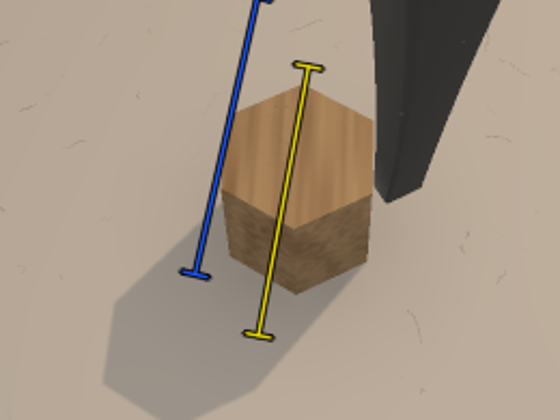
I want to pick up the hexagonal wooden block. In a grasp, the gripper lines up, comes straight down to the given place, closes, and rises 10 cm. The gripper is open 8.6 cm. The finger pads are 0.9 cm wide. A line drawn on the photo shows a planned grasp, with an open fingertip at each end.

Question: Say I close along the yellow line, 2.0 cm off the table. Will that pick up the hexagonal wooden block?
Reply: Yes.
